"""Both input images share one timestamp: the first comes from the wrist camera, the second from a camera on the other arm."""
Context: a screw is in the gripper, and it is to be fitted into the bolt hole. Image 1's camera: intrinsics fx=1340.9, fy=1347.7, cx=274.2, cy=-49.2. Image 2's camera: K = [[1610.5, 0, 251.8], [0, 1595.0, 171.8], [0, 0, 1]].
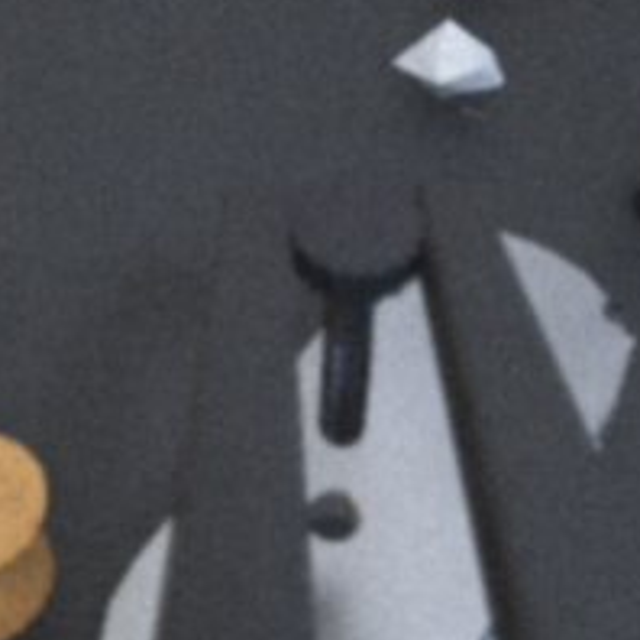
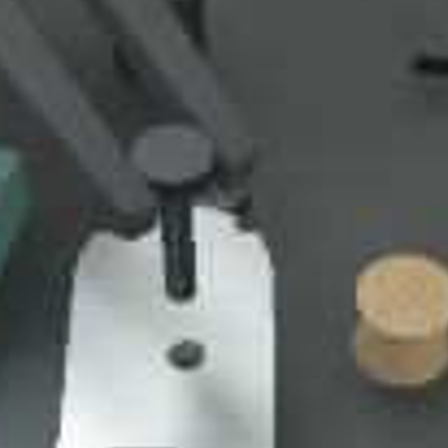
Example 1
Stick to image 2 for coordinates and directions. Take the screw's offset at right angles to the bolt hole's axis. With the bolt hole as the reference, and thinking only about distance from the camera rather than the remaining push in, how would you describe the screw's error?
Further from the camera than the target

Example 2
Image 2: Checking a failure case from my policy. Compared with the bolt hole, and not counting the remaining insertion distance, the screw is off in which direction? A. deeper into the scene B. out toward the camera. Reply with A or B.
A

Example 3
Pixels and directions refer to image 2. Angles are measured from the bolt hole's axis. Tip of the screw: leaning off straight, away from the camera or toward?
Toward

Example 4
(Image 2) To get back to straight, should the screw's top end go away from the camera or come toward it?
Toward
